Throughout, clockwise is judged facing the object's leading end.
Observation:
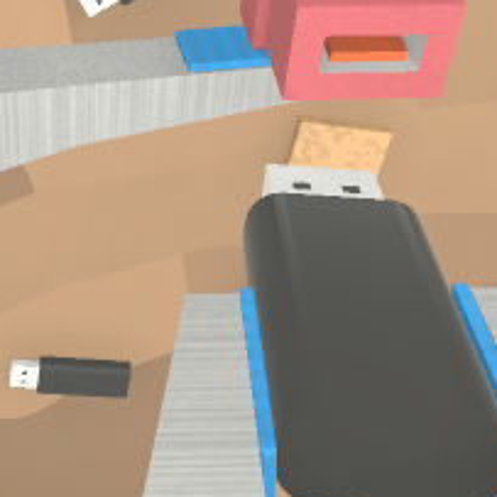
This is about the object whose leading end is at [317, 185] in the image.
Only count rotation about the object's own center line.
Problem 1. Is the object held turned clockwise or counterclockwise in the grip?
counterclockwise
